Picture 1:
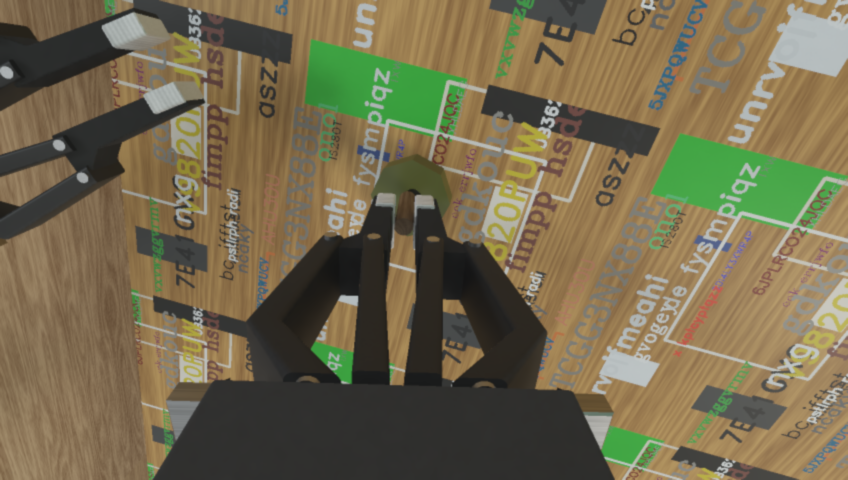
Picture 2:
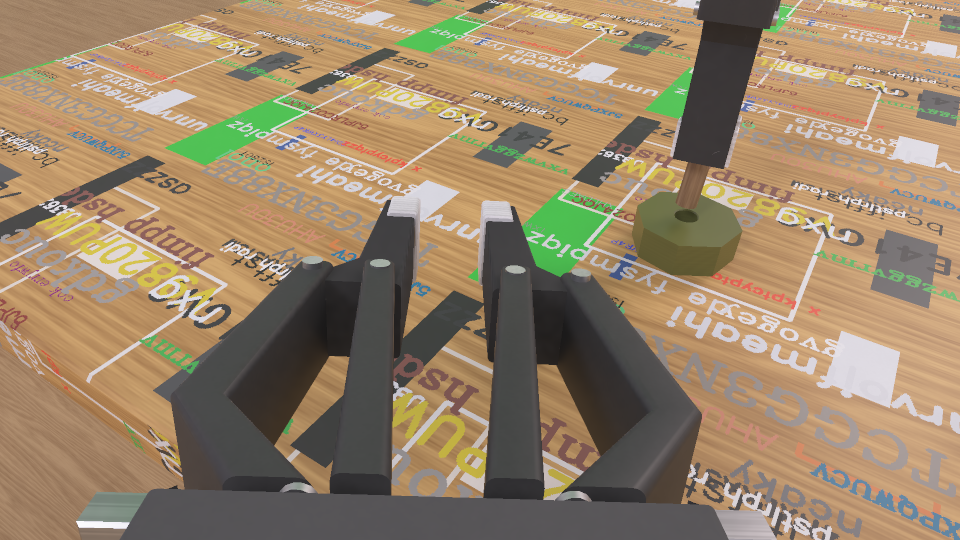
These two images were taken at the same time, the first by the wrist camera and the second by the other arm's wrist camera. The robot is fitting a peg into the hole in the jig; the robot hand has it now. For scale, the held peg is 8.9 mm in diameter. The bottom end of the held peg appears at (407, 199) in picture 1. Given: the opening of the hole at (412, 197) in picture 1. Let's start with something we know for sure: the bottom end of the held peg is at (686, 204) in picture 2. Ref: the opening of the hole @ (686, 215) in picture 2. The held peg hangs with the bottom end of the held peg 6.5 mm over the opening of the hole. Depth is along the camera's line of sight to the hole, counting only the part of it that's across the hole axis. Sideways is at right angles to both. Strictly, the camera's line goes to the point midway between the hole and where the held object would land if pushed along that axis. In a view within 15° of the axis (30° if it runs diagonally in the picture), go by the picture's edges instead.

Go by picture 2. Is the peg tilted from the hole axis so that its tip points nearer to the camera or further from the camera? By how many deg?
7° nearer
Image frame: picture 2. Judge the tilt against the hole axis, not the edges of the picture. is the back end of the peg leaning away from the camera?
yes
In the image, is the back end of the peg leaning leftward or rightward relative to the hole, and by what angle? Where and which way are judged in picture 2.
Rightward, 3°
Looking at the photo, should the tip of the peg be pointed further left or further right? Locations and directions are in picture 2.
It should be pointed further right.
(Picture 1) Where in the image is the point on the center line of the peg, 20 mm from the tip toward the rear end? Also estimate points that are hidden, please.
(405, 213)
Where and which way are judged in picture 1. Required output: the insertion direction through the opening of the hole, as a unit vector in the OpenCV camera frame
[0.15, -0.40, 0.90]
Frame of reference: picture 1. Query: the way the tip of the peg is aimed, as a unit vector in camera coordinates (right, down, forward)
[0.02, -0.46, 0.89]
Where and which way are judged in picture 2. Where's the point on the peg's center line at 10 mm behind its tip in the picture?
(692, 182)
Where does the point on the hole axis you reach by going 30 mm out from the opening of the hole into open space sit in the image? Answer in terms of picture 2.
(702, 153)
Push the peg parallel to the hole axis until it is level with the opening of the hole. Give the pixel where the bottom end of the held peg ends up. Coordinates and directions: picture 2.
(682, 216)
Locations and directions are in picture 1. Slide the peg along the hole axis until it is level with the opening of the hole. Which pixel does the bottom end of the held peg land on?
(409, 195)
